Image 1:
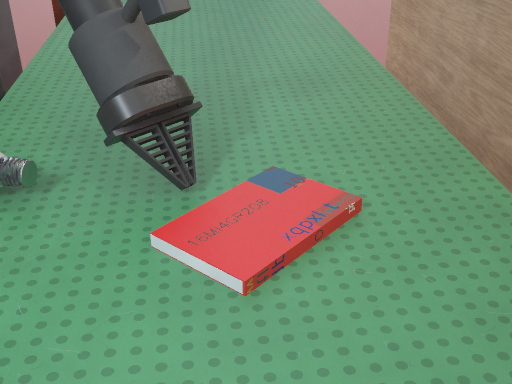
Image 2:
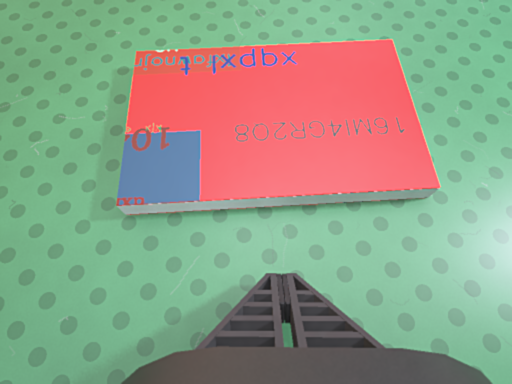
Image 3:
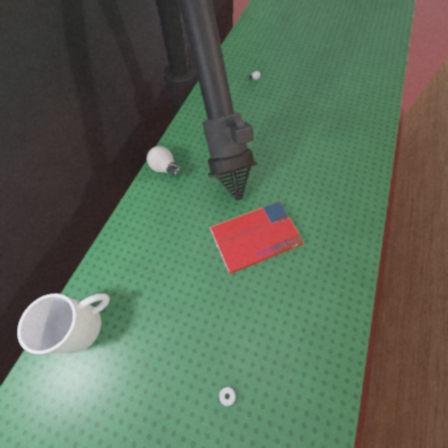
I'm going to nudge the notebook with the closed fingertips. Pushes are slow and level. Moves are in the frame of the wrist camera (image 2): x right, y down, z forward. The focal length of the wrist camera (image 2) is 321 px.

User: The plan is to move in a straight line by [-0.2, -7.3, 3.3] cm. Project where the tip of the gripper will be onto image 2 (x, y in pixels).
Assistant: [272, 127]

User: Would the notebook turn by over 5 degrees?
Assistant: No
